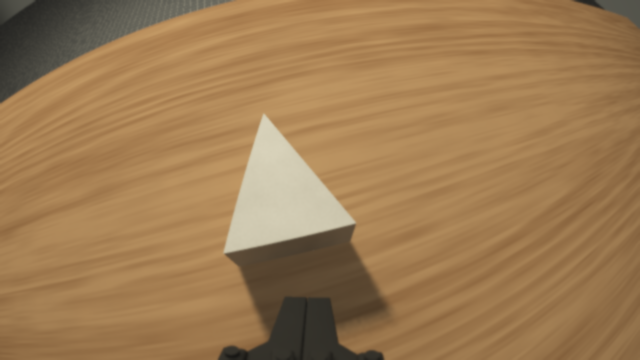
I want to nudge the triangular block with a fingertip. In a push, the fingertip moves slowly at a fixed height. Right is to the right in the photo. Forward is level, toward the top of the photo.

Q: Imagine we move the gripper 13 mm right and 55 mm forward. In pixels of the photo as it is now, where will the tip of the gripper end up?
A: (336, 193)

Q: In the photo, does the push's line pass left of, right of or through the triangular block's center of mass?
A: Right of it

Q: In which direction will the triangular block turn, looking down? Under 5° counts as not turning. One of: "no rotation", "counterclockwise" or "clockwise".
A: counterclockwise
